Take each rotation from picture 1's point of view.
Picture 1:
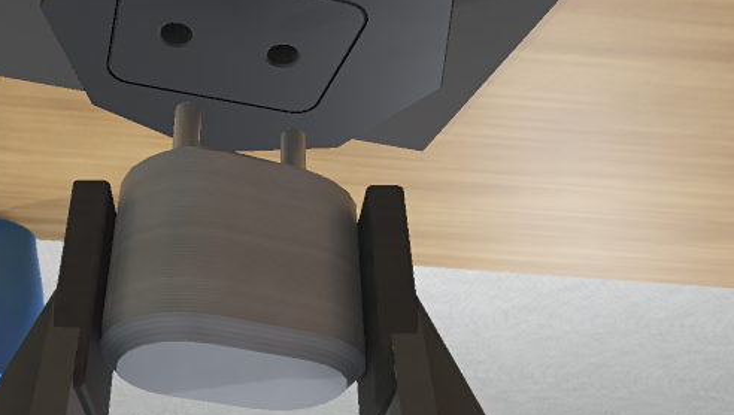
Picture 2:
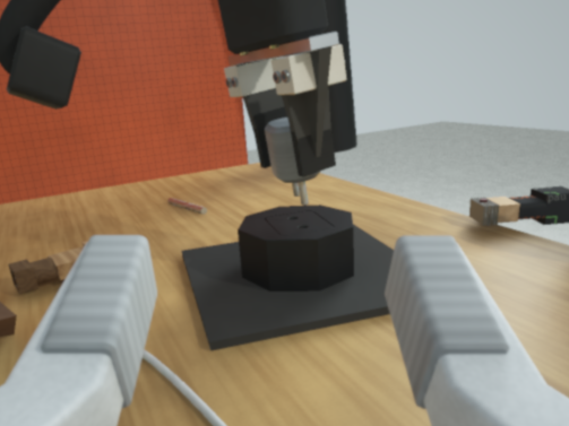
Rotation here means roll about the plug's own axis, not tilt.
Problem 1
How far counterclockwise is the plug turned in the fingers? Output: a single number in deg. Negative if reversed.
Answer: -19
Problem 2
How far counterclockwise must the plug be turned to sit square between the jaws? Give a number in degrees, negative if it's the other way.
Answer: 19
